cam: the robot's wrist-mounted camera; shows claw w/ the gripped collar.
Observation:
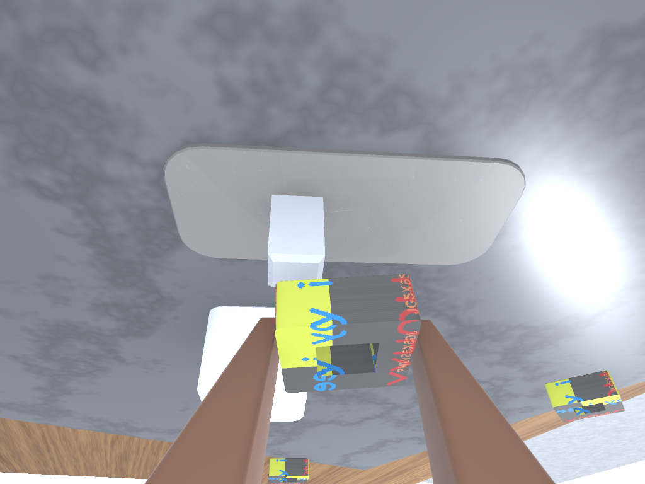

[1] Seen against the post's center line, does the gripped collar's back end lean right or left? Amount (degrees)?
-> 2° right
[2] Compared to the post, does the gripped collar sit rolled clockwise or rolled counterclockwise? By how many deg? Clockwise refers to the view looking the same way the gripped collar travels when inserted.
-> 5° counterclockwise
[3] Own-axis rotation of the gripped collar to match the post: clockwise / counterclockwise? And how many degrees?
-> 5° clockwise
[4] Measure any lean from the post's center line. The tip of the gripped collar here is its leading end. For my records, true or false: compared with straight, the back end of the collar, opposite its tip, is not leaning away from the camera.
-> True
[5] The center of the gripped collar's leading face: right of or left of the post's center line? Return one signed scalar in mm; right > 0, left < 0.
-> 12.5
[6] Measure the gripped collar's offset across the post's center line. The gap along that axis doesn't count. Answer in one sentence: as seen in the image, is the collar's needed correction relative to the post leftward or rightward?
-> Its needed correction is leftward.
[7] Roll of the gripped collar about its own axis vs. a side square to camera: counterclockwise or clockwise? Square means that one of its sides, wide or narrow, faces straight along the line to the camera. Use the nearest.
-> Clockwise
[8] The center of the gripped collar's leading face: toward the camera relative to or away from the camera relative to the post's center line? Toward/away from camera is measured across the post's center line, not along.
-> Away
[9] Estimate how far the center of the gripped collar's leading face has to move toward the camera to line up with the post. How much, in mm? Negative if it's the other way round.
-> 9.8
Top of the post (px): [295, 275]
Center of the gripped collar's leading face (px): [341, 315]
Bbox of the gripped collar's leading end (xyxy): [274, 272, 410, 349]
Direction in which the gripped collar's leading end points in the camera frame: [-0.06, -0.73, 0.69]
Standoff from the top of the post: 6.9 mm
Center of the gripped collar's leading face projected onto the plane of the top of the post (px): [340, 294]
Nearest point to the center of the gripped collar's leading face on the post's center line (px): [295, 297]
